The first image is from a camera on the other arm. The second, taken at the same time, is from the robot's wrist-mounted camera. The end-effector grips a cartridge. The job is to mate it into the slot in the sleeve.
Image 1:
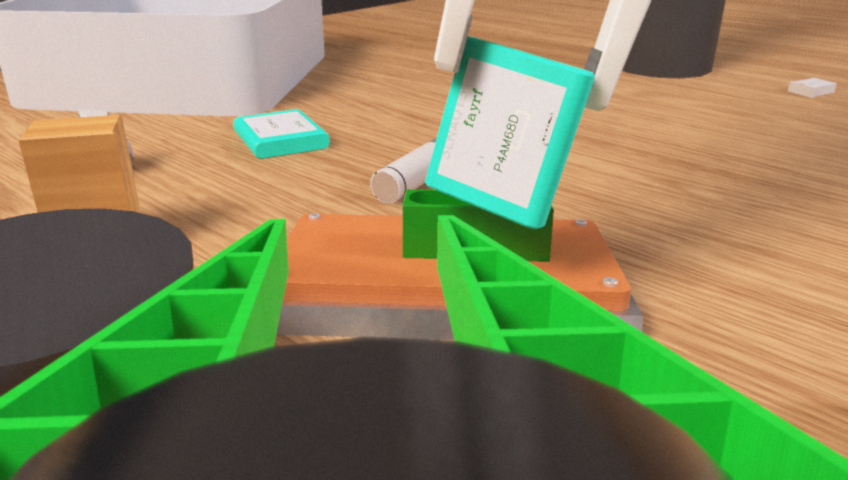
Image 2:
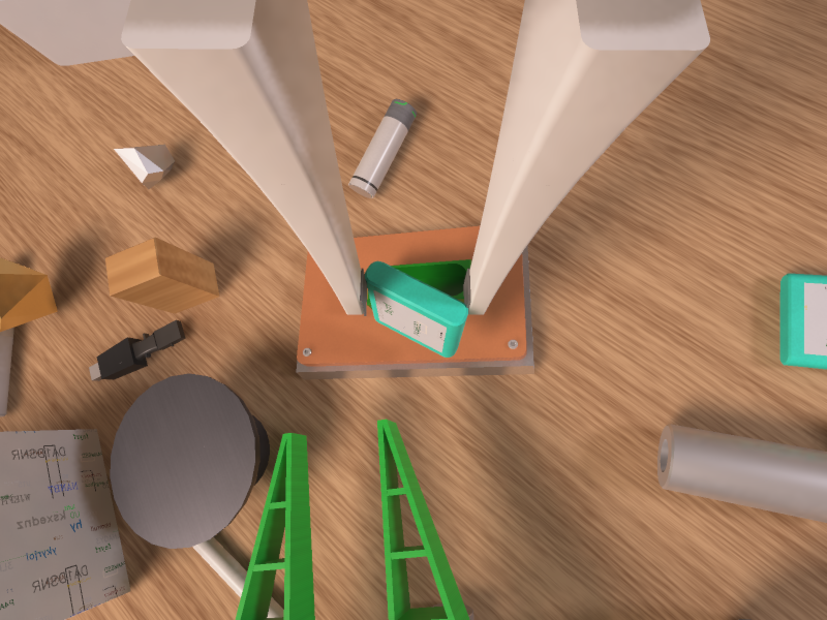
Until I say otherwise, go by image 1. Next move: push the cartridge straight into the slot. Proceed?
Not yet. Swing the cartridge's back end 14 degrees to the left, pivoting on its leading end. Turn it 27 degrees anticlockwise, as seen from its back end. Move the cartridge 23.3 mm further from the camera. Then push it straight in.
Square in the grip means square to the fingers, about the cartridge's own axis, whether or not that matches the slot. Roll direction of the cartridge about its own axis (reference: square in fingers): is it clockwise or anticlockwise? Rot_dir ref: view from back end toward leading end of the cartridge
Clockwise
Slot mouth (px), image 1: (477, 198)
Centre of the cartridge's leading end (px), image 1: (482, 204)
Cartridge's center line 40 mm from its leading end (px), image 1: (525, 64)
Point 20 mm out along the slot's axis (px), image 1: (479, 135)
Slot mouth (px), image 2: (418, 281)
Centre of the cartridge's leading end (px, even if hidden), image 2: (415, 330)
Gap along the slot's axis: 5.1 mm
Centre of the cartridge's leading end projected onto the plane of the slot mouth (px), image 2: (418, 333)
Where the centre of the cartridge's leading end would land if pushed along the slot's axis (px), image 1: (481, 221)
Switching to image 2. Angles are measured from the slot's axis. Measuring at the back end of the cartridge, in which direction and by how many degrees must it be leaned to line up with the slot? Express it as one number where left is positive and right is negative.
+14°
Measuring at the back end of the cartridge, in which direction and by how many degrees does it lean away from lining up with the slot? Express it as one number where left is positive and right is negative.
-14°
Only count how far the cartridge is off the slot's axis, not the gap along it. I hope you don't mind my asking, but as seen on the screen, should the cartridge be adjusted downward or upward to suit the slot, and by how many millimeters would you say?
Upward, 23.4 mm
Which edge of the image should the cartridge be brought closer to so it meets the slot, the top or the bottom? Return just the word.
top
